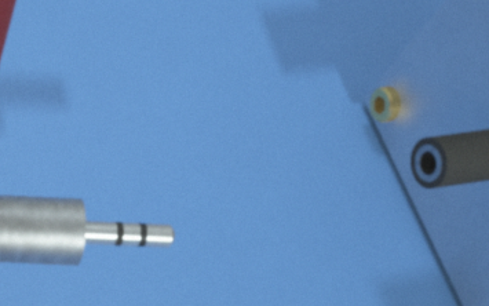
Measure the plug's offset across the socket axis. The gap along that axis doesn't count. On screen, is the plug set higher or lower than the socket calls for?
lower
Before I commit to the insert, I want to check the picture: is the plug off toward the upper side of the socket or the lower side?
It's off toward the lower side in the picture.
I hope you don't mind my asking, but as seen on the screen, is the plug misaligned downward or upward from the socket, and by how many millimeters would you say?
Downward, 6 mm
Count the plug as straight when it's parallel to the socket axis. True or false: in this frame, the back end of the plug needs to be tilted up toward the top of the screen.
False
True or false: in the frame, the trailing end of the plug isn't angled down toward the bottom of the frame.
True
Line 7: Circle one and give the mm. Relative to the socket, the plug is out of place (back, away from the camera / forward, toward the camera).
Forward, toward the camera, 3 mm
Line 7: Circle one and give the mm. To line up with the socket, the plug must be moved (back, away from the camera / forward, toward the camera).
Back, away from the camera, 3 mm
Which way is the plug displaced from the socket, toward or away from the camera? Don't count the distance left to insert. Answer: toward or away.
toward
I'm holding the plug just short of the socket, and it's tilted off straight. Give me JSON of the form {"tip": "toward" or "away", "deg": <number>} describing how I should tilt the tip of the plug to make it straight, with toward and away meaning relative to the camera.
{"tip": "away", "deg": 6}
